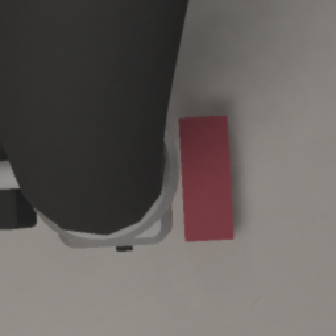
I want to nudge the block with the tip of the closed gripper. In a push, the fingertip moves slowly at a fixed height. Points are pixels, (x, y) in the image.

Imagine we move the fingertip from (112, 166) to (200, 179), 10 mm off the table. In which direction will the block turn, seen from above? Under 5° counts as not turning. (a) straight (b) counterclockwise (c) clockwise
a
